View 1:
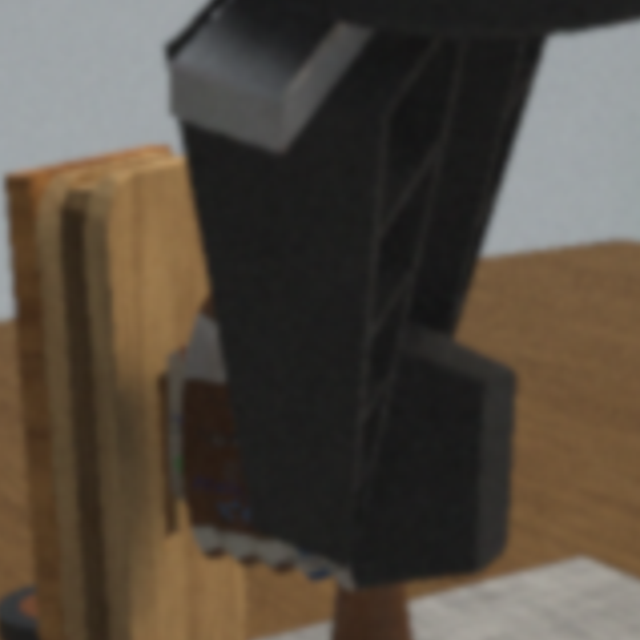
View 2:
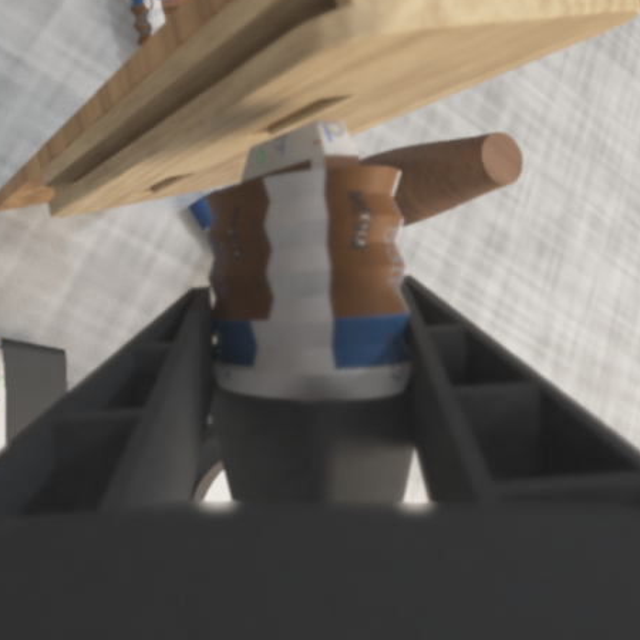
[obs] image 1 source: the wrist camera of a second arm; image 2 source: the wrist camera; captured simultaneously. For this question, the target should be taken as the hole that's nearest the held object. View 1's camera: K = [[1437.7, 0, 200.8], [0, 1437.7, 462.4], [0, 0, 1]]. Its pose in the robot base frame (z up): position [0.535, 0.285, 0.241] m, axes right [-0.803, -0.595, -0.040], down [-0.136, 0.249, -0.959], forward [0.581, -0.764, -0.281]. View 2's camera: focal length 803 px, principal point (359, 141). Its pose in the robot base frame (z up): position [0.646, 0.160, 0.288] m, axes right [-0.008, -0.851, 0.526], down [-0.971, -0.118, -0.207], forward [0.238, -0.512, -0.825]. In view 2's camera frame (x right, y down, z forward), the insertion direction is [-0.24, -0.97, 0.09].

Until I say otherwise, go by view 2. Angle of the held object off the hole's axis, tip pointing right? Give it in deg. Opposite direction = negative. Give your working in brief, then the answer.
Tip at (293, 135)
50 mm back along its center line: (308, 480)
If it were straight, that would be at (371, 463)
The difference has a component of 64.1 px left
At about 6.94 px/mm, that's 64.1 / 6.94 = 9.2 mm
Its tail end leans asin(9.2 / 50) = 11° that way, so its tip points right
Answer: 11
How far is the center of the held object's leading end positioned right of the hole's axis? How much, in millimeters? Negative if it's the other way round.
-0.5
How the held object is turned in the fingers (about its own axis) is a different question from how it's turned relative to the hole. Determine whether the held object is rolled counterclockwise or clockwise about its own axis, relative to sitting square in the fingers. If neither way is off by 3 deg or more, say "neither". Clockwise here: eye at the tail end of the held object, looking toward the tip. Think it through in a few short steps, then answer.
Across its tip, its midline runs from (280, 134) to (305, 136)
Square in the fingers, that would run from (279, 136) to (307, 134)
So it's rolled about 28° clockwise
Answer: clockwise
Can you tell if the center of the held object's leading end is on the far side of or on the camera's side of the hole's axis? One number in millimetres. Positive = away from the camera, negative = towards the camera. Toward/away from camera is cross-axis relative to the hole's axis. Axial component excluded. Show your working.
View 2: tip at (293, 135), hole at (292, 119)
View 1: tip at (176, 419), hole at (169, 457)
Let g be the gap along the axis, d the offset away from view 2's camera, and s the offset to the right in view 2
s ≈ -0.5 mm
In view 2 it looks 2.4 mm out along the axis: 0.99 g + 0.14 d = 2.4
In view 1 it looks -6.3 mm across the axis (down is positive): 0.68 d - 0.73 s = -6.3
Solving: g = 3.8 mm, d = -9.8 mm
Answer: -9.8
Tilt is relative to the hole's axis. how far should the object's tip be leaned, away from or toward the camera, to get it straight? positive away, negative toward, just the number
-4°
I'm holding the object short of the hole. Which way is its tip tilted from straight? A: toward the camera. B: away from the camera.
B
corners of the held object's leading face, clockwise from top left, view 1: (167, 354), (181, 349), (184, 482), (170, 489)
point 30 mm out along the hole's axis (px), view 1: (340, 469)
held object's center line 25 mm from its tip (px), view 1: (311, 441)
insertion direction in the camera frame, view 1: [-0.93, -0.06, 0.35]
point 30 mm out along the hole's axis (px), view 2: (334, 297)
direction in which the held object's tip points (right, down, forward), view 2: [-0.06, -0.98, 0.17]
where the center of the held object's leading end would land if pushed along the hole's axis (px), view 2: (287, 111)
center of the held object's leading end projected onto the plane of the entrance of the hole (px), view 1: (155, 418)
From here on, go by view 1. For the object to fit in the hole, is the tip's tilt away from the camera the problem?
Yes
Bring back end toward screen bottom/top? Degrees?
Toward screen top, 5°
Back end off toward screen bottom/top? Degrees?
Toward screen bottom, 5°
